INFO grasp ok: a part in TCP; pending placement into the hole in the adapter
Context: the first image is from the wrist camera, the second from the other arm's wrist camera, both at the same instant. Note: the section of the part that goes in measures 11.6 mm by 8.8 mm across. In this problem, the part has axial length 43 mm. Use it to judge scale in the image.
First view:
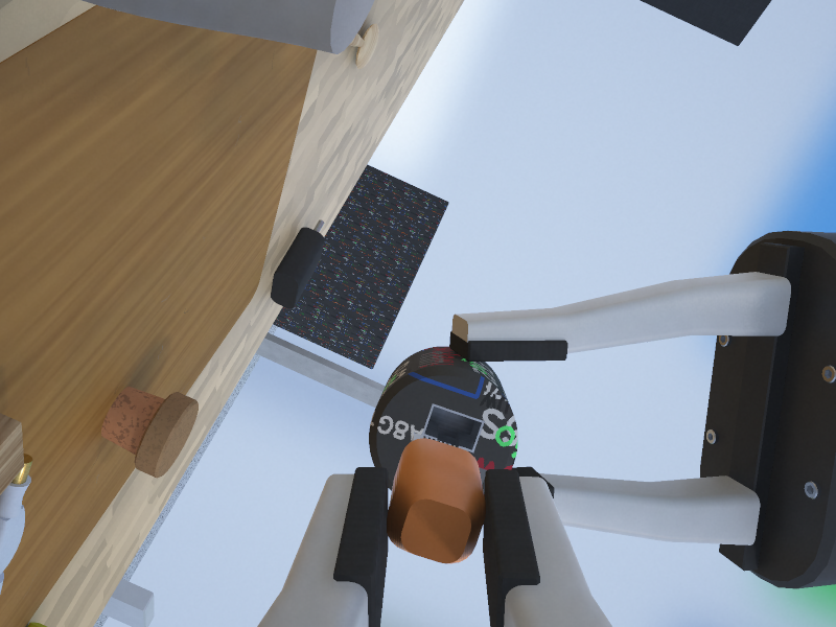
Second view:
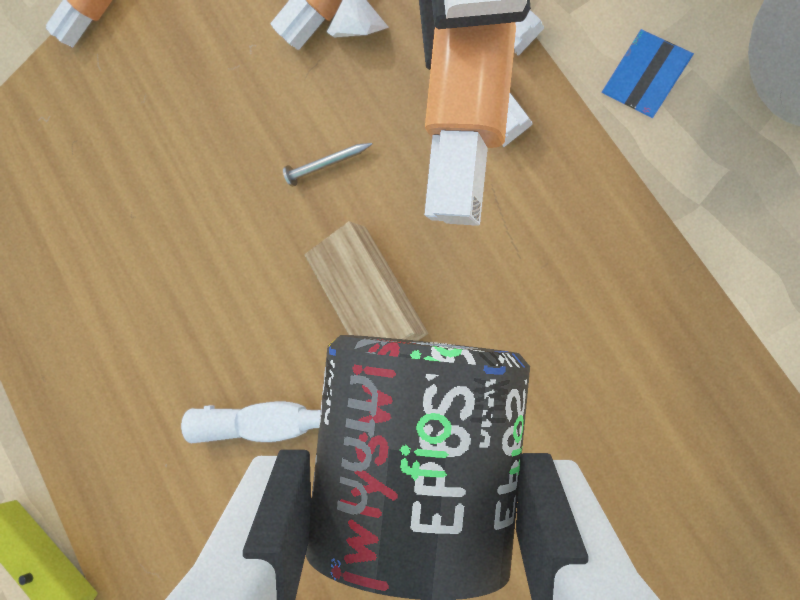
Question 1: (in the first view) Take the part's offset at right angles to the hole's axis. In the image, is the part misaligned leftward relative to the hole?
Yes
